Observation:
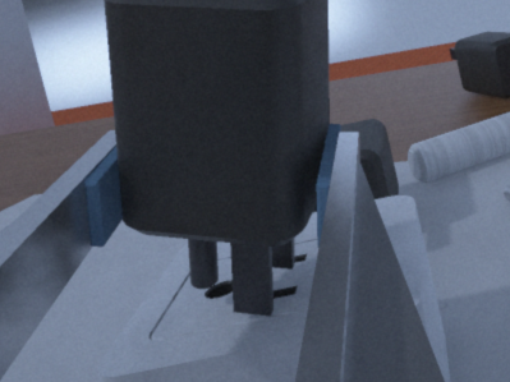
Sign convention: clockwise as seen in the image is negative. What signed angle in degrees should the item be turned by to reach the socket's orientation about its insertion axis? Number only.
8

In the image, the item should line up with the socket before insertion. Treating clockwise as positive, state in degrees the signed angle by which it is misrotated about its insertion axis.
+8°

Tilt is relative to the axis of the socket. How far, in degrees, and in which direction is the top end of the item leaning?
10° to the right

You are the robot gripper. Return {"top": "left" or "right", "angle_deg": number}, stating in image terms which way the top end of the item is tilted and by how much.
{"top": "right", "angle_deg": 10}

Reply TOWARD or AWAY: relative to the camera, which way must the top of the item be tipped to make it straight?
AWAY

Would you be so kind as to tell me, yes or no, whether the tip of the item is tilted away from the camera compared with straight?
Yes

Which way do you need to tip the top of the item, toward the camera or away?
away

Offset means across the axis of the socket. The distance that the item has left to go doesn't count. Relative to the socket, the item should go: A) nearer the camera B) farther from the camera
B

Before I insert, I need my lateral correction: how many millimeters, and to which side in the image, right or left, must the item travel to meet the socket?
2.8 mm, right

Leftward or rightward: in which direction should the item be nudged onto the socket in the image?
Rightward

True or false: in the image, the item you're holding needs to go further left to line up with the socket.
False
